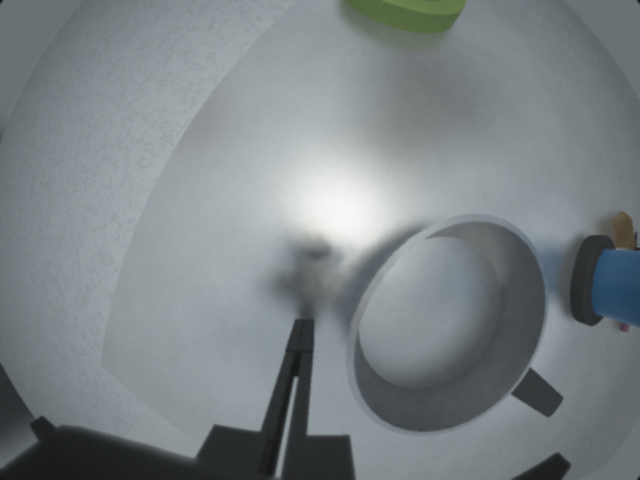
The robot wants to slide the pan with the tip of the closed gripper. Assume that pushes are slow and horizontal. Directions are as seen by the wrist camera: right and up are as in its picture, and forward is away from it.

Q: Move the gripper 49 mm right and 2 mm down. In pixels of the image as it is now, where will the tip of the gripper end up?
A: (387, 331)

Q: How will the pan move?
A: It slides along with almost no turn.
